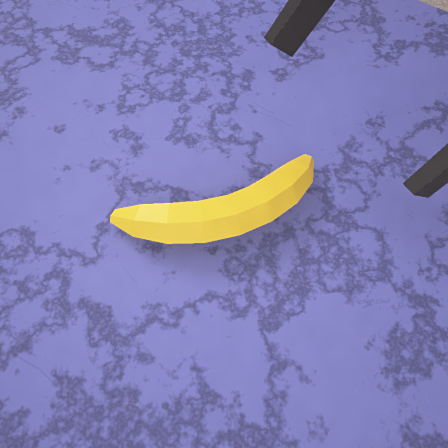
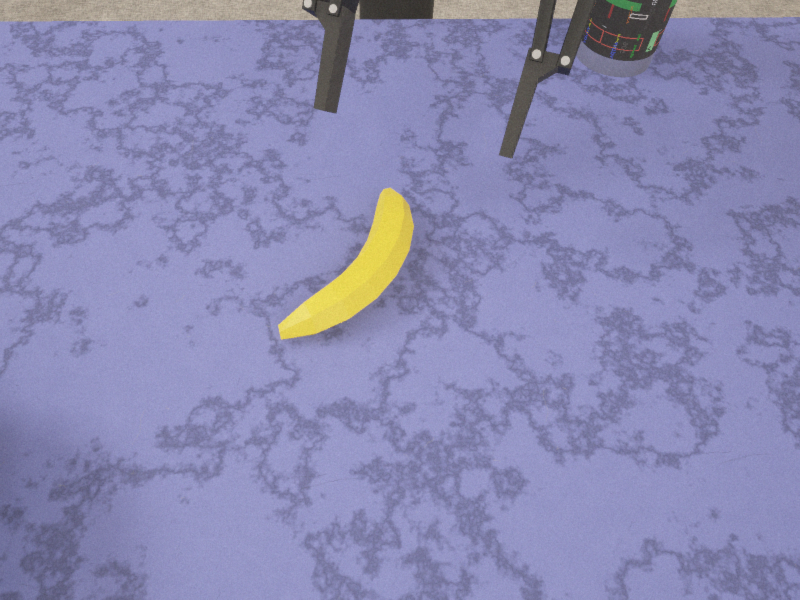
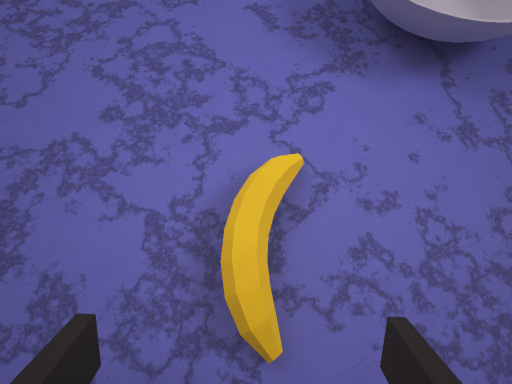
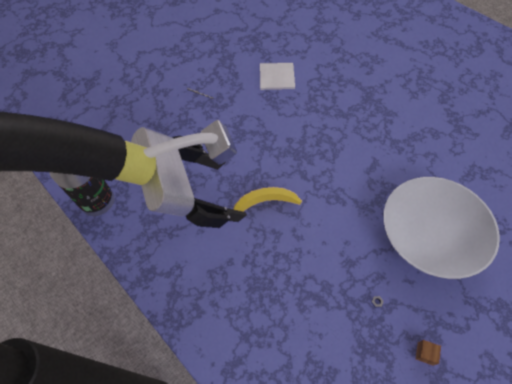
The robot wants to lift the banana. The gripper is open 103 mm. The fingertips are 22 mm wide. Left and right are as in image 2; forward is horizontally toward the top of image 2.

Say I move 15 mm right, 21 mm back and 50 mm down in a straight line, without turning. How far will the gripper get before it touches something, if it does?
All the way
